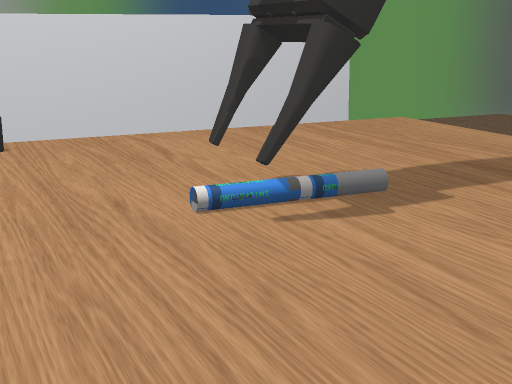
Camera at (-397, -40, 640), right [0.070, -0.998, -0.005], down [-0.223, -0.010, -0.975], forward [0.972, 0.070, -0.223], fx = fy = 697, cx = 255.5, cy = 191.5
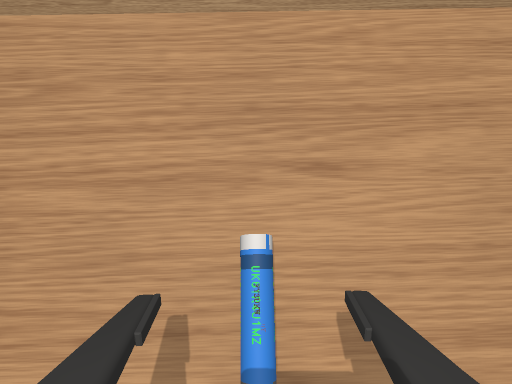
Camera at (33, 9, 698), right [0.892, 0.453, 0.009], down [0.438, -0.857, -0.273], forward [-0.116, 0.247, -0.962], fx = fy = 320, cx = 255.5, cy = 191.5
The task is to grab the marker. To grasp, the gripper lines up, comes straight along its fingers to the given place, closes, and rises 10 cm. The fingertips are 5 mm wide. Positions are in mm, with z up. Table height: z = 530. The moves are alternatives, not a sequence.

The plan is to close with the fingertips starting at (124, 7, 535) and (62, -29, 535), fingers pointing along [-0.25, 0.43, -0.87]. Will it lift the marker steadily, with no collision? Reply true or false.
false

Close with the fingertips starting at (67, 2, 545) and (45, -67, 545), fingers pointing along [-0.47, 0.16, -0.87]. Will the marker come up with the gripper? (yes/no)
no

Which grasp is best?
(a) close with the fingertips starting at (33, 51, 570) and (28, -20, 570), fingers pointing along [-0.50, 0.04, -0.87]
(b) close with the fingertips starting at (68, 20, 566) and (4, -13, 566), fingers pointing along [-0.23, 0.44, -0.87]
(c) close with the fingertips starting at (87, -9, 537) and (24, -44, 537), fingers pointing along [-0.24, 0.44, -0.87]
(c)

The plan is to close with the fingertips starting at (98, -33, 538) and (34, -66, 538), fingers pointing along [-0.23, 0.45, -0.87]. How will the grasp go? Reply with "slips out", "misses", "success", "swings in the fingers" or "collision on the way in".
success

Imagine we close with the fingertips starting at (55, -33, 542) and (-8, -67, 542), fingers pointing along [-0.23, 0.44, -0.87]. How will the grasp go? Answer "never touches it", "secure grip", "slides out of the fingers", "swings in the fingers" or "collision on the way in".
collision on the way in

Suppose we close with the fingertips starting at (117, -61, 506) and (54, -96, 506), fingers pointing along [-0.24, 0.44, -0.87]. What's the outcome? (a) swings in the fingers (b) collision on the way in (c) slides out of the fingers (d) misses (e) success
b

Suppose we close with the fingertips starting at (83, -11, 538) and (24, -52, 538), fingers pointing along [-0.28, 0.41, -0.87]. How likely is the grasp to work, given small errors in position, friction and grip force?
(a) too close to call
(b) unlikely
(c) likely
c
